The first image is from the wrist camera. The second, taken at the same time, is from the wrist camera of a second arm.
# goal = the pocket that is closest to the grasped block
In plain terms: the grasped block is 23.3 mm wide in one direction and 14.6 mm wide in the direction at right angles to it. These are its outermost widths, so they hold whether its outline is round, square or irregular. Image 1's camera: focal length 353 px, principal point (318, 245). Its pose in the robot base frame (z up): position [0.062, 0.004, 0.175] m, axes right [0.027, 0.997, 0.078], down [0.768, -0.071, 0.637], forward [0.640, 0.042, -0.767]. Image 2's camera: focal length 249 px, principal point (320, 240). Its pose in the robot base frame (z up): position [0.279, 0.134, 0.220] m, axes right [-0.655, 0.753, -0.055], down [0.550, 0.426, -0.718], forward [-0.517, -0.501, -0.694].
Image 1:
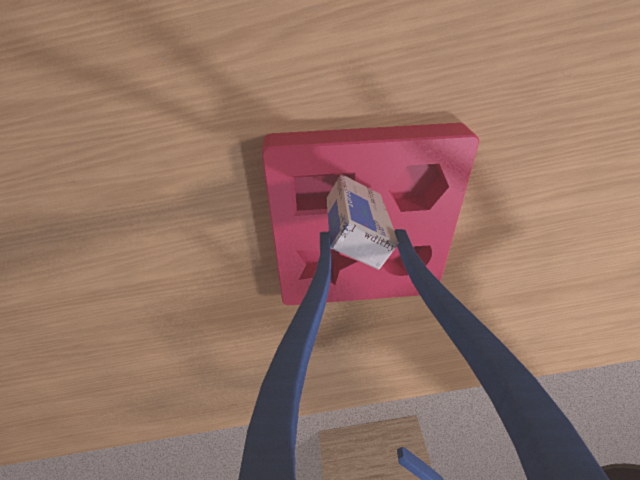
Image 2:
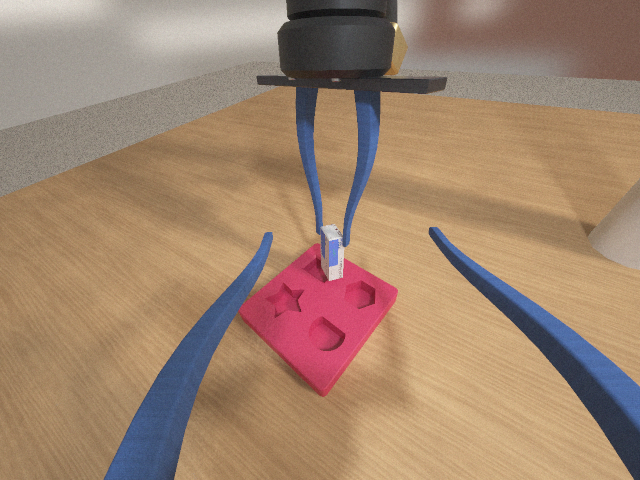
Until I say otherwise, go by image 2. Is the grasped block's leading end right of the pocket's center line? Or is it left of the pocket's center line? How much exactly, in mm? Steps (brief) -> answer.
Tip at (331, 272), pocket at (319, 268)
Gap along the axis ≈ 3.9 mm
Pushed straight in, it lands at (331, 274)
Its miss has a component of 11.5 px right
Scale that way ≈ 0.97 px/mm
Offset = 11.5 / 0.97 = 11.9 mm
So: right, 11.9 mm
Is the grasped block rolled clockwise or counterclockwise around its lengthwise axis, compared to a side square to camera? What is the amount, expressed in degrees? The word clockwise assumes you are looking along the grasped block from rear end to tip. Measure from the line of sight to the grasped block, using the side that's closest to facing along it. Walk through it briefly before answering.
Across its tip, its midline runs from (325, 273) to (337, 270)
Square to the camera, that would run from (325, 272) to (337, 272)
So it's rolled about 22° counterclockwise
So: counterclockwise, 22°
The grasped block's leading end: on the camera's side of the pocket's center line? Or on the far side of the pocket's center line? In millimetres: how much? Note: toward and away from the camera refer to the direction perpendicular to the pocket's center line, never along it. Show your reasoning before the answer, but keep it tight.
Image 2: tip at (331, 272), pocket at (319, 268)
Image 1: tip at (353, 195), pocket at (323, 195)
Let g be the gap along the axis, d the offset away from image 2's camera, and s the offset to the right in image 2
s ≈ 11.9 mm
In image 2 it looks -5.2 mm out along the axis: 0.64 g + 0.77 d - 0.03 s = -5.2
In image 1 it looks 2.7 mm out along the axis: 0.53 g - 0.69 d - 0.5 s = 2.7
Solving: g = 3.9 mm, d = -9.5 mm
So: camera's side, 9.5 mm
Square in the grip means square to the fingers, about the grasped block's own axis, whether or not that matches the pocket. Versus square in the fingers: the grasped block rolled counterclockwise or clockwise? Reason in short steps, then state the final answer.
Across its tip, its midline runs from (325, 273) to (337, 270)
Square in the fingers, that would run from (327, 275) to (335, 269)
So it's rolled about 30° clockwise
So: clockwise
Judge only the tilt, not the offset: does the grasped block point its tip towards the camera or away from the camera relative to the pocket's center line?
towards
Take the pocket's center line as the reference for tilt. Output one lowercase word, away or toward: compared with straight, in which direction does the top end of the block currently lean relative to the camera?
away
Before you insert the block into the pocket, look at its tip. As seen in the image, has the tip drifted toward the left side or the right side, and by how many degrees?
The left side, 3 degrees
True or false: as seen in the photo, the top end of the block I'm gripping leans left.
False
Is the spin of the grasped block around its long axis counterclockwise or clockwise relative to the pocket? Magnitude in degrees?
clockwise, 30°
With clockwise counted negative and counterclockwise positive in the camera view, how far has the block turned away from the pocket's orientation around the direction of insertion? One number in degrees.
-30°
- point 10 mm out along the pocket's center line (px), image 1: (325, 205)
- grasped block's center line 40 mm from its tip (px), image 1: (361, 234)
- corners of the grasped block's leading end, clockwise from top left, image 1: (341, 175), (377, 194), (364, 213), (329, 196)
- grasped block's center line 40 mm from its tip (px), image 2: (332, 240)
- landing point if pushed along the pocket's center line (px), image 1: (352, 191)
